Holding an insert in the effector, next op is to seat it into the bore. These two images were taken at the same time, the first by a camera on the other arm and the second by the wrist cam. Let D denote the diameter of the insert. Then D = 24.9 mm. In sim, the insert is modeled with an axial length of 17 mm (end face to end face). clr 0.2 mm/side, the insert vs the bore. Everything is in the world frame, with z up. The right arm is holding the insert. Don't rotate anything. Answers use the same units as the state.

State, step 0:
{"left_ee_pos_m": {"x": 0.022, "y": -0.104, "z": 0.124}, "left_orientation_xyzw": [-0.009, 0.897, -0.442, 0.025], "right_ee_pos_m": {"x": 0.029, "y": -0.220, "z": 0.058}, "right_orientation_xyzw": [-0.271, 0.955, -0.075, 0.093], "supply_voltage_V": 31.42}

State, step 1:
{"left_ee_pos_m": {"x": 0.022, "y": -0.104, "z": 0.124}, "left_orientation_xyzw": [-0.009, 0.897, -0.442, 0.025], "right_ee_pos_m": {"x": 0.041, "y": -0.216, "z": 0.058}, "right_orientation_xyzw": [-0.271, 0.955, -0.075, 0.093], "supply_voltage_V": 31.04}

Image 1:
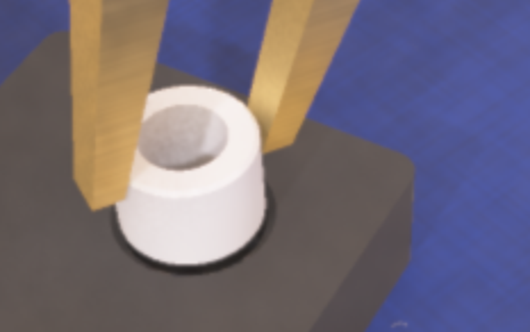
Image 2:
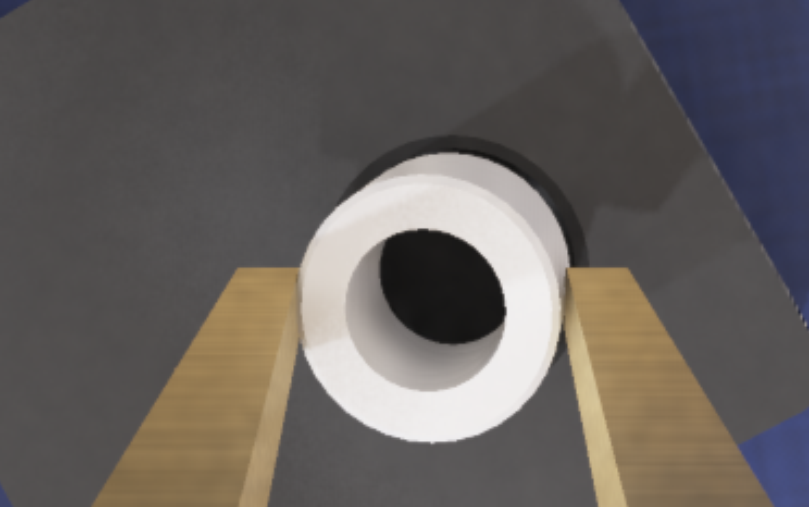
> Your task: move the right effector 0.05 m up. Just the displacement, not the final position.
{"x": 0.000, "y": 0.000, "z": 0.050}
